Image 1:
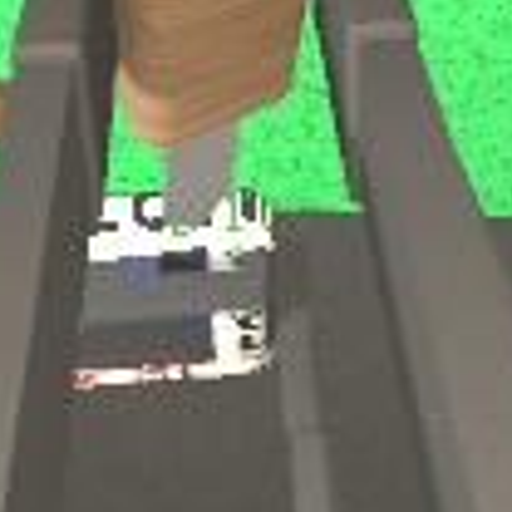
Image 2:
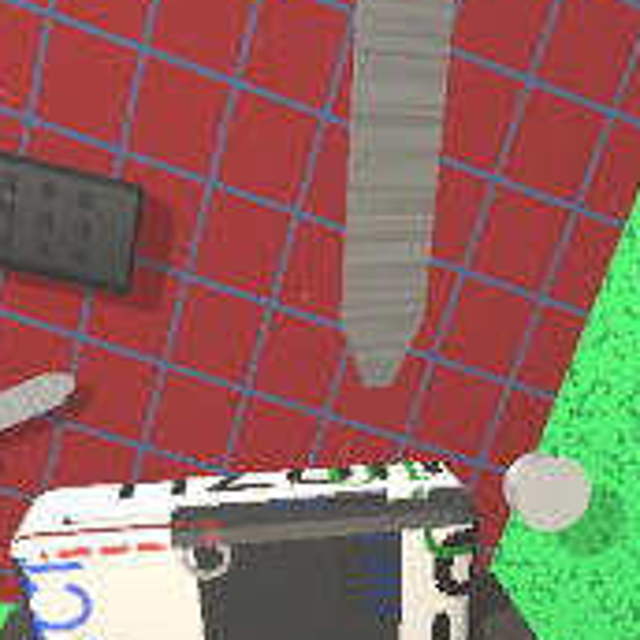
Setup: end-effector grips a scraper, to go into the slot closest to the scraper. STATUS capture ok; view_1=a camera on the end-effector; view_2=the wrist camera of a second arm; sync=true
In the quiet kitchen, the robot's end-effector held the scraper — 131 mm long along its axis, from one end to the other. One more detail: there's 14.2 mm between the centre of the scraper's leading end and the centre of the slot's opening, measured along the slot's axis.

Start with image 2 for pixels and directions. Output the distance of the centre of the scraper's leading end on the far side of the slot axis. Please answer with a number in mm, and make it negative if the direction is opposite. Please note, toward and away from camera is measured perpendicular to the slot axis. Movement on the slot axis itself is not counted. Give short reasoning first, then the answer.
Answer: Image 2: tip at (378, 386), slot at (379, 494)
Image 1: tip at (196, 224), slot at (200, 259)
Let g be the gap along the axis, d the offset away from image 2's camera, and s the offset to the right in image 2
s ≈ 0.0 mm
In image 2 it looks 13.4 mm out along the axis: 0.93 g + 0.36 d = 13.4
In image 1 it looks 5.5 mm out along the axis: 0.37 g + 0.9 d - 0.22 s = 5.5
Solving: g = 14.3 mm, d = 0.2 mm
Answer: +0.2

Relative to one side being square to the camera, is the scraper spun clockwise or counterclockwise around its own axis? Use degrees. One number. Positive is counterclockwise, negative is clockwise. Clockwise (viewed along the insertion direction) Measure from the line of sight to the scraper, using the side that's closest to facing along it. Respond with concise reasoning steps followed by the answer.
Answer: Across its tip, its midline runs from (365, 387) to (390, 385)
Square to the camera, that would run from (363, 385) to (392, 387)
So it's rolled about 34° counterclockwise
Answer: +34

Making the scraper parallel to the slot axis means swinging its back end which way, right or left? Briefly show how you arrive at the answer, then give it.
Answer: Tip at (378, 386)
30 mm back along its center line: (398, 107)
If it were straight, that would be at (376, 108)
The difference has a component of 22.6 px right
At about 9.31 px/mm, that's 22.6 / 9.31 = 2.4 mm
Its back end leans asin(2.4 / 30) = 5° that way, so its tip points left
Answer: Left

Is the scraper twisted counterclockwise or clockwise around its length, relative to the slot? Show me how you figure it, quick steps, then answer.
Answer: Across its tip, its midline runs from (365, 387) to (390, 385)
Matched to the slot, that would run from (363, 386) to (392, 386)
So it's rolled about 24° counterclockwise
Answer: Counterclockwise
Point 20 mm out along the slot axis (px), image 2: (378, 339)
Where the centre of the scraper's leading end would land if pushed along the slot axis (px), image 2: (378, 493)
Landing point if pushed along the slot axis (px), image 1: (200, 257)
